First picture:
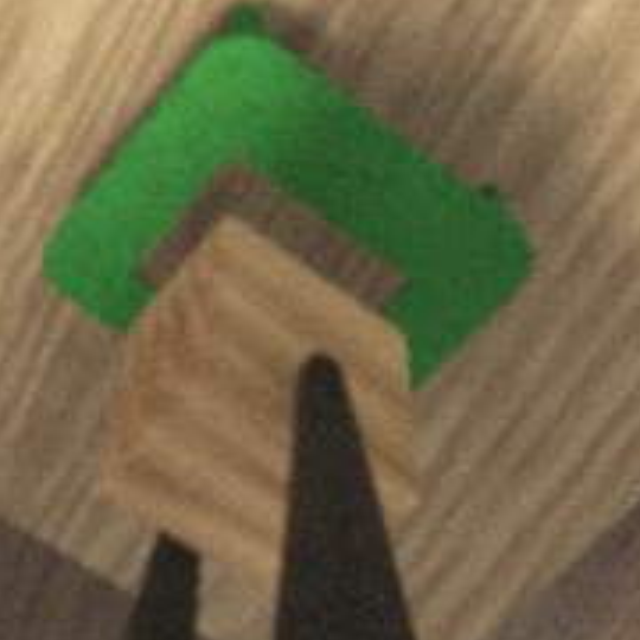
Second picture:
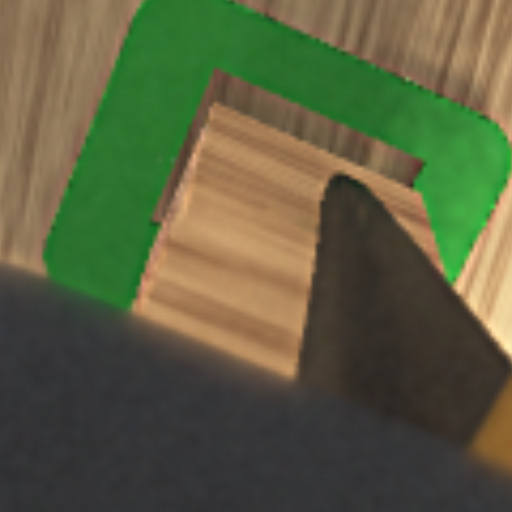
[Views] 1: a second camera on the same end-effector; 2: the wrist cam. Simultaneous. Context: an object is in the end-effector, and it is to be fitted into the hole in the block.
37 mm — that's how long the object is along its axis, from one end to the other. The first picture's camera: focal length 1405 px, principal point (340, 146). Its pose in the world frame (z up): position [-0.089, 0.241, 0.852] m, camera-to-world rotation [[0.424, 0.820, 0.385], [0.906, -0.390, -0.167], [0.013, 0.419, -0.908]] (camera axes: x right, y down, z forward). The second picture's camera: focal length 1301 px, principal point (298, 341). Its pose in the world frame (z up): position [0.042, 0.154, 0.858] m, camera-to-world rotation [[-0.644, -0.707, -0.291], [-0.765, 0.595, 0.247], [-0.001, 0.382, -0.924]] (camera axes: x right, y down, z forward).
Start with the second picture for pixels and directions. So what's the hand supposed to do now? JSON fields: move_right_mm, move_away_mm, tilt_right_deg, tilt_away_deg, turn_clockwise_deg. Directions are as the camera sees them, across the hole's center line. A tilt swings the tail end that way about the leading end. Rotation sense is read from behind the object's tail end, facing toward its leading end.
{"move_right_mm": 0.0, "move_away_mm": 0.0, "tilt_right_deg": 0, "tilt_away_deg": 0, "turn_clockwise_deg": 0}
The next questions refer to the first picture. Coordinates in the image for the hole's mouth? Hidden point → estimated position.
(271, 278)
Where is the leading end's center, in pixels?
(268, 326)
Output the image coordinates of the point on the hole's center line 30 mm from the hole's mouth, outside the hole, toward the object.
(264, 396)
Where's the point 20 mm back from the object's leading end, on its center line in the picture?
(263, 411)
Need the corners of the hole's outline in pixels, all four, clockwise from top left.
(233, 153), (413, 281), (306, 392), (129, 274)
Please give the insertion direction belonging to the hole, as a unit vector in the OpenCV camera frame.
[-0.01, -0.42, 0.91]
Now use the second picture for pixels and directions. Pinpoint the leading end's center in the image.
(285, 219)
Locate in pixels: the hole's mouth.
(286, 192)
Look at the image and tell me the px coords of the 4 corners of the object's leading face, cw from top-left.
(218, 109), (412, 194), (348, 322), (160, 243)
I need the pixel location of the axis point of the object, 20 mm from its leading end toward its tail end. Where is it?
(283, 266)
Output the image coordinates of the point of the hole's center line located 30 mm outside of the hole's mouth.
(284, 257)
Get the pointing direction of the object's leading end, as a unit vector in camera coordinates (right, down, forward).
[0.00, -0.38, 0.92]
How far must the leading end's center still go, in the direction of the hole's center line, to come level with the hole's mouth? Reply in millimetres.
13.4 mm
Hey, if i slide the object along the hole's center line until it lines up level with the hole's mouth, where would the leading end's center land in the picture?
(286, 192)
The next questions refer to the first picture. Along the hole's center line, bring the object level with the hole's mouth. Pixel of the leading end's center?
(271, 278)
